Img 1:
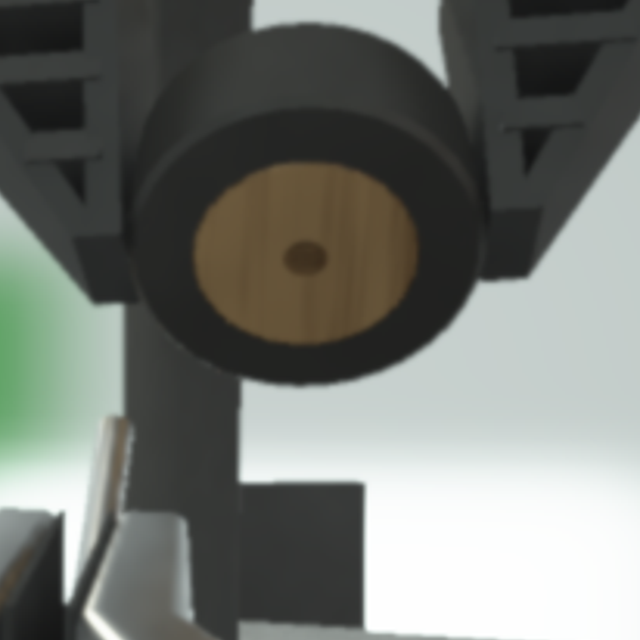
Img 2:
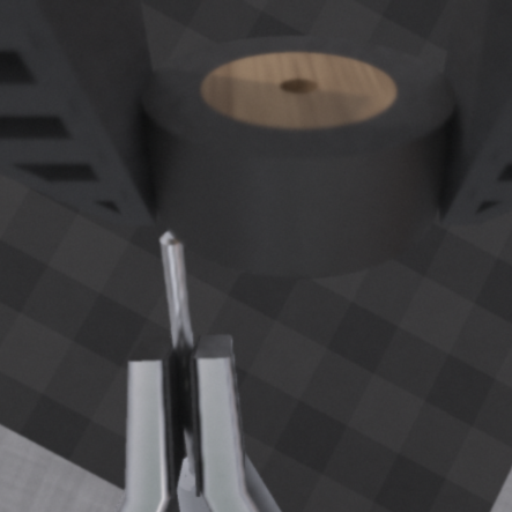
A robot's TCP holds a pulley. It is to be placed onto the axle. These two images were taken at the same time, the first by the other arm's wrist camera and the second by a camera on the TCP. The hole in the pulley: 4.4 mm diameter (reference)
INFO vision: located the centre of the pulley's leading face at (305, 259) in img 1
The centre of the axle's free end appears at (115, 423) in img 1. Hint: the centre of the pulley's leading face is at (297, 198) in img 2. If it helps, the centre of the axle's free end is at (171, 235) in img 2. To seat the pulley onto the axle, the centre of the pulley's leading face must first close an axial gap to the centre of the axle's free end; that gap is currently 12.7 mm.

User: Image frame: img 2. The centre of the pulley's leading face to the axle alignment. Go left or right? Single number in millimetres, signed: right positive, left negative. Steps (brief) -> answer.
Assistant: Leading end at (297, 198), axle at (171, 235)
Gap along the axis ≈ 12.7 mm
Pushed straight on, it lands at (294, 276)
Its miss has a component of 121.5 px right
Scale that way ≈ 6.79 px/mm
Offset = 121.5 / 6.79 = 17.9 mm
Answer: -17.9
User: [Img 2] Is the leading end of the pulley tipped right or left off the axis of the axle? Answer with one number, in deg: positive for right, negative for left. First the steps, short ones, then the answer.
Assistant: Leading end at (297, 198)
10 mm back along its center line: (298, 125)
If it were straight, that would be at (300, 125)
The difference has a component of 2.0 px left
At about 8.31 px/mm, that's 2.0 / 8.31 = 0.2 mm
Its back end leans asin(0.2 / 10) = 1° that way, so its leading end points right
Answer: 1
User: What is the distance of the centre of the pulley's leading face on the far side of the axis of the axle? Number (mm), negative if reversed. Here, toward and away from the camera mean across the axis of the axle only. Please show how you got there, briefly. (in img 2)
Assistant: Img 2: leading end at (297, 198), axle at (171, 235)
Img 1: leading end at (305, 259), axle at (115, 423)
Let g be the gap along the axis, d the offset away from img 2's camera, and s the offset to the right in img 2
s ≈ 17.9 mm
In img 2 it looks 3.3 mm out along the axis: 0.83 g + 0.55 d - 0.06 s = 3.3
In img 1 it looks 18.8 mm out along the axis: 0.69 g - 0.71 d + 0.1 s = 18.8
Solving: g = 12.9 mm, d = -11.5 mm
Answer: -11.5
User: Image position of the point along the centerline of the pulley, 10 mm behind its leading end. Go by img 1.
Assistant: (303, 201)
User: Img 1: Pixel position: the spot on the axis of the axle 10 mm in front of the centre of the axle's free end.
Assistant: (125, 357)
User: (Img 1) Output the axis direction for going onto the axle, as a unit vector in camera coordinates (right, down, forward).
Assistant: [-0.05, 0.69, -0.73]
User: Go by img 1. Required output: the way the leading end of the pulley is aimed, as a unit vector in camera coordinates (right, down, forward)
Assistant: [-0.03, 0.69, -0.73]
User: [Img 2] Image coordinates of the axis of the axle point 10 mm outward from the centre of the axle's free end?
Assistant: (164, 176)
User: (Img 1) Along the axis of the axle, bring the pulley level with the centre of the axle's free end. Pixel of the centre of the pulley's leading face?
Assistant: (304, 341)
